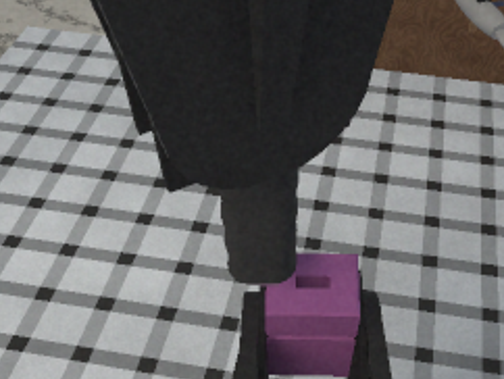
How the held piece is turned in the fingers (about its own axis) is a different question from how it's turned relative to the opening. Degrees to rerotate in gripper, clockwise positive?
-28°
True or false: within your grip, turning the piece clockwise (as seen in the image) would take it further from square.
True
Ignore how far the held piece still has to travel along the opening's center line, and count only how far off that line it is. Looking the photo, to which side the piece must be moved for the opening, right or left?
Right
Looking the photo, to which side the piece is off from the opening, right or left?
Left
